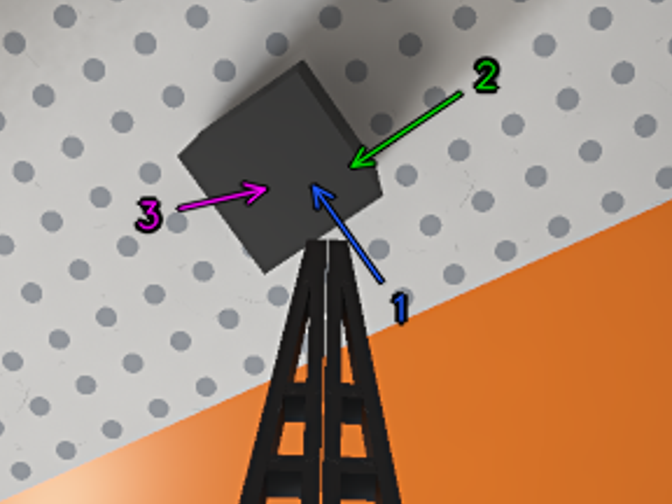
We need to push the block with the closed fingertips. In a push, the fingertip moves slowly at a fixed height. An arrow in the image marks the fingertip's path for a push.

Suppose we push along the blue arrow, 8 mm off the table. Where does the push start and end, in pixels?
From (381, 281) to (314, 187)

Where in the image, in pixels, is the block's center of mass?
(285, 160)

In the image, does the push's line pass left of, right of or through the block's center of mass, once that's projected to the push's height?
Through it

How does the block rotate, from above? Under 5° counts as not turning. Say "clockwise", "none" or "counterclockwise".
none
